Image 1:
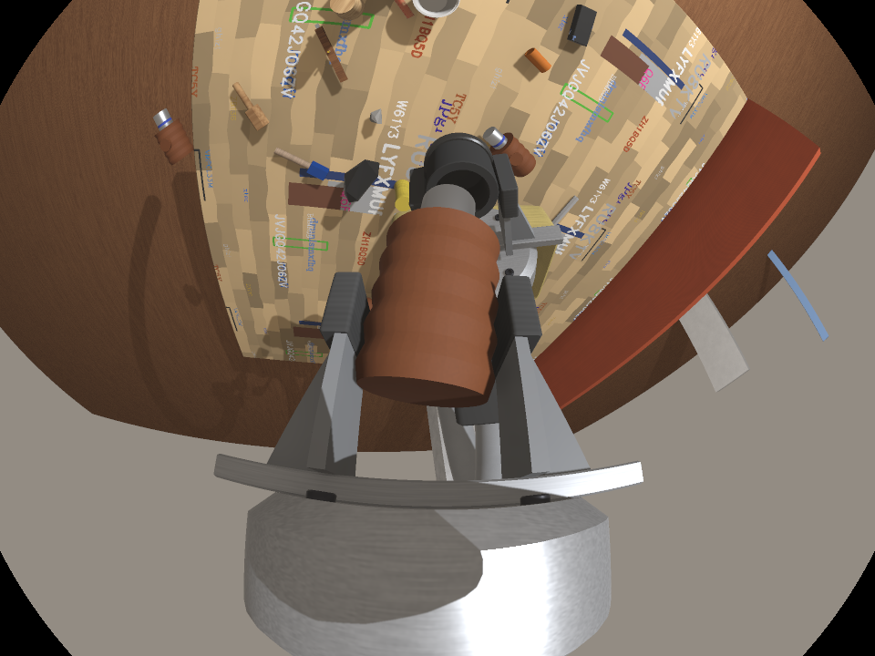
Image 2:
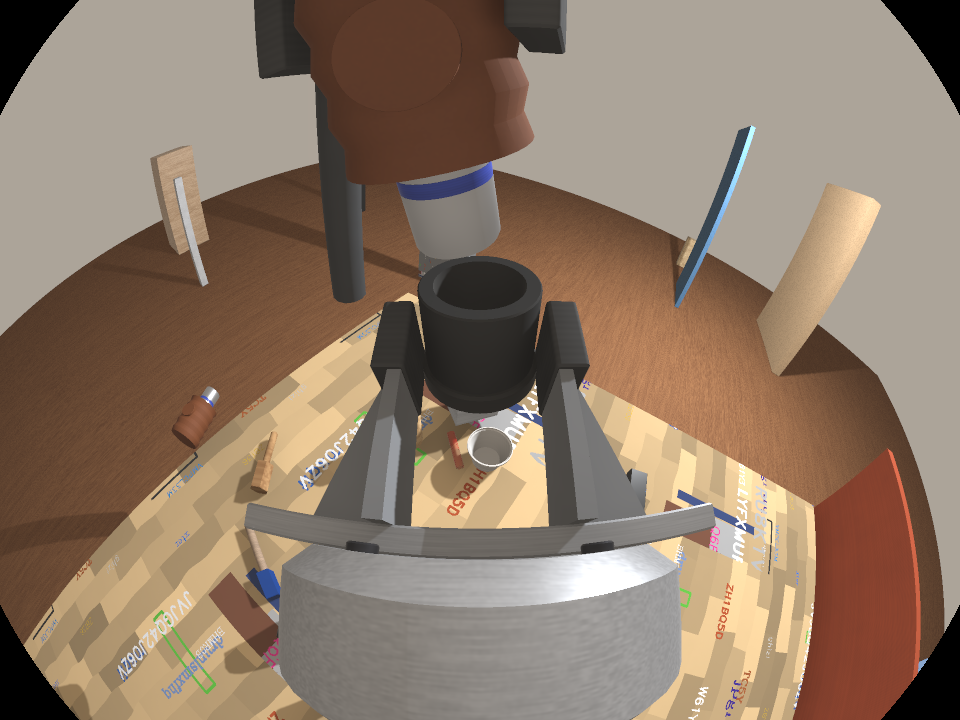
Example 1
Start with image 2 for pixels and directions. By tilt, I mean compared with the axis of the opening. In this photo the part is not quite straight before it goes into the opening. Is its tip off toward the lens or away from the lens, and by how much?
Away from the lens, 8°
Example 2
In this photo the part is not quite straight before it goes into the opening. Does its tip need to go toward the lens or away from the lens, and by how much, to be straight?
Toward the lens, 8°
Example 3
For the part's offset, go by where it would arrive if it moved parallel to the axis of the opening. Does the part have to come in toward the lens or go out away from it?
in
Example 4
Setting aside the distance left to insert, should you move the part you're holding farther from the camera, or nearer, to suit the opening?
Nearer
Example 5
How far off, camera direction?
3.6 mm too far from the camera.
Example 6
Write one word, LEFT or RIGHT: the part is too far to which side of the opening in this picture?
LEFT
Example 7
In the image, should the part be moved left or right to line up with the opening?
Right
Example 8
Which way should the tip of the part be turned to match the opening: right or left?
Left
